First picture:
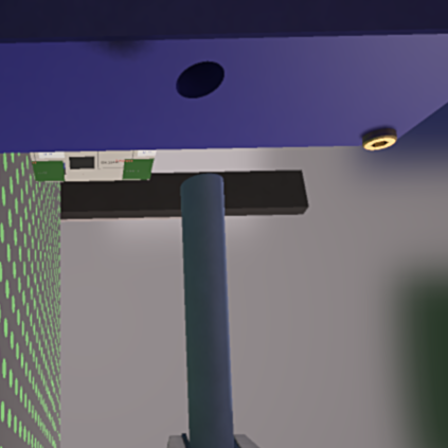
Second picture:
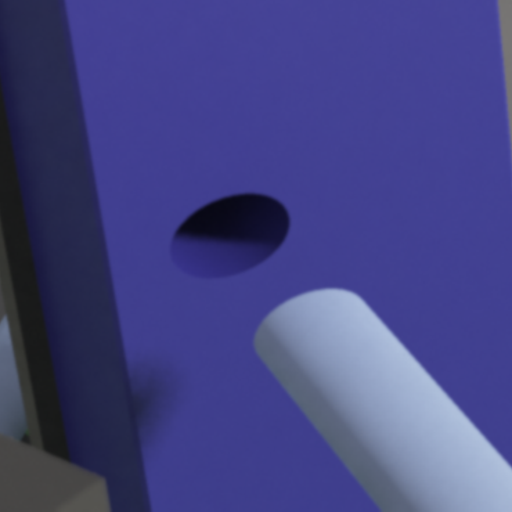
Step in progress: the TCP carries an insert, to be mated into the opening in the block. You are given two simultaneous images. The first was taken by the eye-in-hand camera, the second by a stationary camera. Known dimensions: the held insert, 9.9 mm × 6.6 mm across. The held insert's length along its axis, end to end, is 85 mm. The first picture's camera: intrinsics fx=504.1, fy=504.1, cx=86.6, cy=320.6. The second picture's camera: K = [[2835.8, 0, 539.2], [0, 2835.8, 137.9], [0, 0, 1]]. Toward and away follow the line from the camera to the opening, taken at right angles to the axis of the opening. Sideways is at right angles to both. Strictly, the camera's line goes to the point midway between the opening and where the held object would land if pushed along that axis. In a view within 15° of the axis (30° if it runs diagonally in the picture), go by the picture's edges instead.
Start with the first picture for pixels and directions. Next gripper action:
It's lined up and straight, so slide it straight in.

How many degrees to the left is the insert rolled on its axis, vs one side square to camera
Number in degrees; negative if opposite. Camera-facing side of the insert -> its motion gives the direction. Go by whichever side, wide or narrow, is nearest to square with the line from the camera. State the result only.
-13

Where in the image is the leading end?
(201, 184)

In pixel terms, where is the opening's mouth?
(199, 81)

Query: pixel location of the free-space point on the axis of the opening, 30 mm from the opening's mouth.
(207, 258)

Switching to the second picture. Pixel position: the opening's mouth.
(230, 236)

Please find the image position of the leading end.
(310, 327)

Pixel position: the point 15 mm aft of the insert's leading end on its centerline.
(383, 414)

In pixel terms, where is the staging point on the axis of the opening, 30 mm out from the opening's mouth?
(365, 396)

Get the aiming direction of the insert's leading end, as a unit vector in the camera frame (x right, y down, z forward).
[-0.44, -0.39, 0.81]

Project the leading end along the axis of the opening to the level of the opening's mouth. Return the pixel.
(235, 238)

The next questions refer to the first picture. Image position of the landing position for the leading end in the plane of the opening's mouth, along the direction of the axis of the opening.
(197, 82)

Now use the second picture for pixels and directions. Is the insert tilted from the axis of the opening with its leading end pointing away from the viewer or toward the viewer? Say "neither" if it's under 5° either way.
neither
